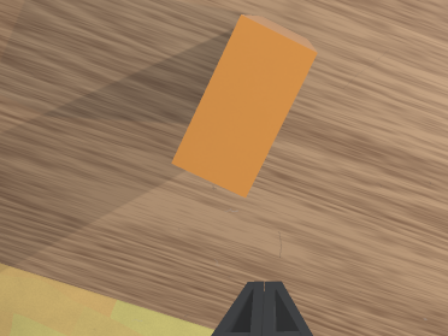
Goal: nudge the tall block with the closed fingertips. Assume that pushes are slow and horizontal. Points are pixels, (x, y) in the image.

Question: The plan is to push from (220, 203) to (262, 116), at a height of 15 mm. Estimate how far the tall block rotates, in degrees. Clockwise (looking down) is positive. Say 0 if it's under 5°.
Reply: -11
